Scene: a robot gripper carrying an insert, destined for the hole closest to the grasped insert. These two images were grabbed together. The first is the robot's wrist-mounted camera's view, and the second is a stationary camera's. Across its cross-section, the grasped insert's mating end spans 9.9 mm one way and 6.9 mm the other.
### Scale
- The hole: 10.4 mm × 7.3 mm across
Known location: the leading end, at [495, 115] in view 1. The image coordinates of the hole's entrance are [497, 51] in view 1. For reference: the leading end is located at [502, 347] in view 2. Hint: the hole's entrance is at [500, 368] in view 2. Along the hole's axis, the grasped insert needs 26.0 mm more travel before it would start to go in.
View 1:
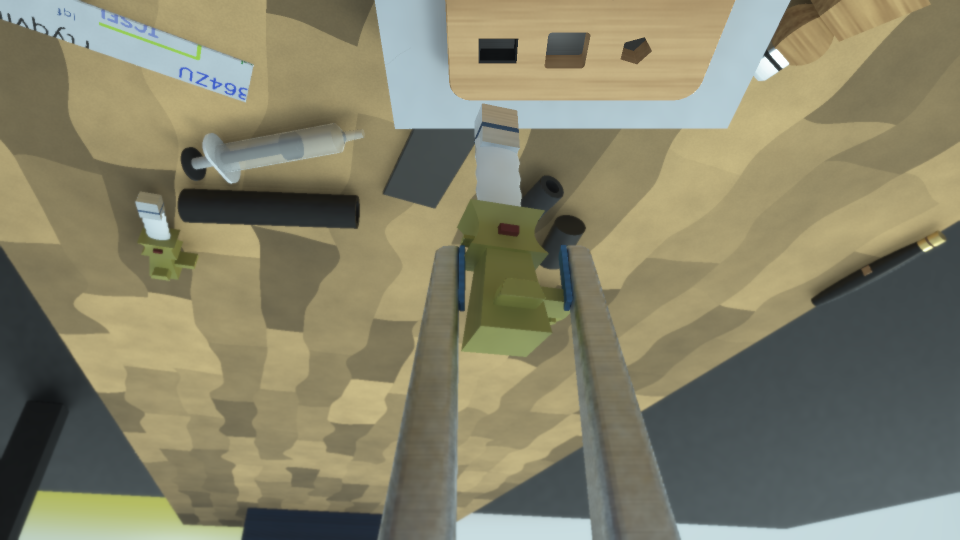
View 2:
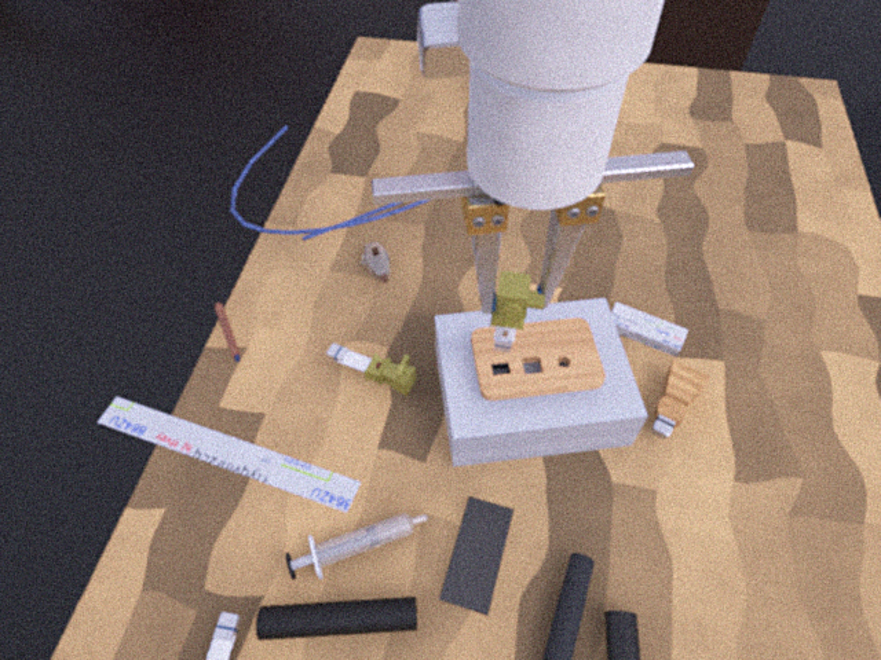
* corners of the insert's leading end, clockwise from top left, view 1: [482, 103], [516, 110], [508, 126], [475, 120]
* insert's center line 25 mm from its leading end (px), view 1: [498, 191]
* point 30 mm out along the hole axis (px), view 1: [500, 122]
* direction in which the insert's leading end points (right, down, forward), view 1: [-0.02, -0.88, 0.47]
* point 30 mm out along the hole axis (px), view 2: [504, 341]
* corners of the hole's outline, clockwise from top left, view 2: [491, 364], [507, 363], [510, 372], [493, 374]
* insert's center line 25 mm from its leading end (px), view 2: [506, 325]
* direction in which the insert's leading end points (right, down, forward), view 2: [-0.01, 0.51, 0.86]
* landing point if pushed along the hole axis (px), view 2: [499, 370]
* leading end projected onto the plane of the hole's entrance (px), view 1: [493, 54]

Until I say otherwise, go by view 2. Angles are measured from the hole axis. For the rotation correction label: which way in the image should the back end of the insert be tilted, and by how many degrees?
Left, 2°

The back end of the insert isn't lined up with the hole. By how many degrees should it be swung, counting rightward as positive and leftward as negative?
-2°

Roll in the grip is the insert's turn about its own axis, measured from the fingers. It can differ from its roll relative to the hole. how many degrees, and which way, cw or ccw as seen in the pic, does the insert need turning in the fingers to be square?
16° ccw

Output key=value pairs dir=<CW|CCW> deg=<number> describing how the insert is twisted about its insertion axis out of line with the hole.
dir=CW deg=16

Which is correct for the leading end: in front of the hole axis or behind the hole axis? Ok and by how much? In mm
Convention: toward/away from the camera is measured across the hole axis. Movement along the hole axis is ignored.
in front, 1 mm

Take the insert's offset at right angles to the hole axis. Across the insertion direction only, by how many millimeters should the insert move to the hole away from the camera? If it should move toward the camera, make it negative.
+1 mm

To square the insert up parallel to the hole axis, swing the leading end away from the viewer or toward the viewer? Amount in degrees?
toward, 5°

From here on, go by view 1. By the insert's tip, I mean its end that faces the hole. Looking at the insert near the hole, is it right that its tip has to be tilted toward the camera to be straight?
No

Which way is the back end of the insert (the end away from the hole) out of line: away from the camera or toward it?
Away from the camera

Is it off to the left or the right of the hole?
left
